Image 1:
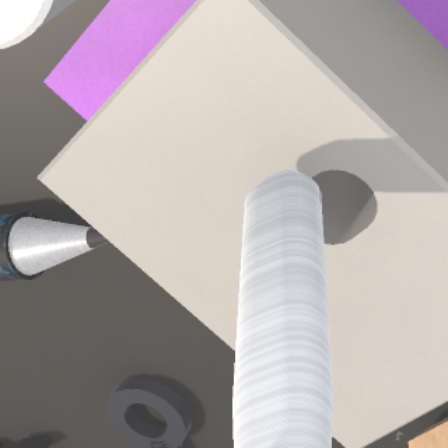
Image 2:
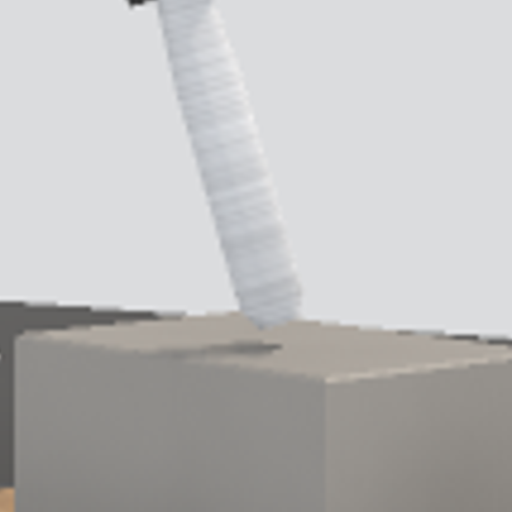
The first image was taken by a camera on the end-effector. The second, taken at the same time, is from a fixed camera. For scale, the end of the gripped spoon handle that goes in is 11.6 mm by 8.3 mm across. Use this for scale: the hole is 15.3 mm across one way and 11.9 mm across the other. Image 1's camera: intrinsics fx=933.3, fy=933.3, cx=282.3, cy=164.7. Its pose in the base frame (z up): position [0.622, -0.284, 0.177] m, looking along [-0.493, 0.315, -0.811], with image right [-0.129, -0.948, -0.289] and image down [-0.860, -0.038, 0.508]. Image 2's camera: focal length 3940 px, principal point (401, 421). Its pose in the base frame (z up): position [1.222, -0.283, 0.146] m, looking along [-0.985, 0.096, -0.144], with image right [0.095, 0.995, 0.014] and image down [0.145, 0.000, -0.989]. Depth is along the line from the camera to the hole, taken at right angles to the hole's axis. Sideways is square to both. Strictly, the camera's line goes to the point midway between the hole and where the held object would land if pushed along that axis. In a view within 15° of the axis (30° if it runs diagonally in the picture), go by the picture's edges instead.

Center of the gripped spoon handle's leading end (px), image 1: (282, 185)
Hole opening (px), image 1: (332, 208)
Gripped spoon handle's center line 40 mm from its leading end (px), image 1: (282, 379)
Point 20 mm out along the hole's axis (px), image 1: (297, 286)
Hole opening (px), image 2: (242, 347)
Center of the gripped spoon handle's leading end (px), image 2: (278, 323)
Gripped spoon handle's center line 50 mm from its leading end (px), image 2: (196, 42)
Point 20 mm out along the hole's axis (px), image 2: (243, 233)
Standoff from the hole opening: 5.1 mm
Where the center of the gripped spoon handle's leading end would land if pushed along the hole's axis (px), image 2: (277, 353)
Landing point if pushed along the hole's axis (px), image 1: (292, 168)
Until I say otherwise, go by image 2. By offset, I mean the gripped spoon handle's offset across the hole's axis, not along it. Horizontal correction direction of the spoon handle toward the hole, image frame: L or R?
L
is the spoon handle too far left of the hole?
no
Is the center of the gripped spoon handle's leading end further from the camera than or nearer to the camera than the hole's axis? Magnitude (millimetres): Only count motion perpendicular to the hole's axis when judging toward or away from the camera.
Nearer, 6.7 mm
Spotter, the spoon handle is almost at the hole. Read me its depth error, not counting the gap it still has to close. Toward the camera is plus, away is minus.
+6.7 mm
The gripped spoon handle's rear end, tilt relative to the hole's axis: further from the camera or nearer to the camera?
Further
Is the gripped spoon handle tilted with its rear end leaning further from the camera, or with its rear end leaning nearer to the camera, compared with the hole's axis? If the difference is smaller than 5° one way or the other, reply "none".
none
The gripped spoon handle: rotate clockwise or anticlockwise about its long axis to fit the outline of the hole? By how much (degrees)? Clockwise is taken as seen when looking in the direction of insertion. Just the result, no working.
Anticlockwise, 21°
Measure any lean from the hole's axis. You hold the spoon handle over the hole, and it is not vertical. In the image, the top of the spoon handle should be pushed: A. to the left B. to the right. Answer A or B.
B
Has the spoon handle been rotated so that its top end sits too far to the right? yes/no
no
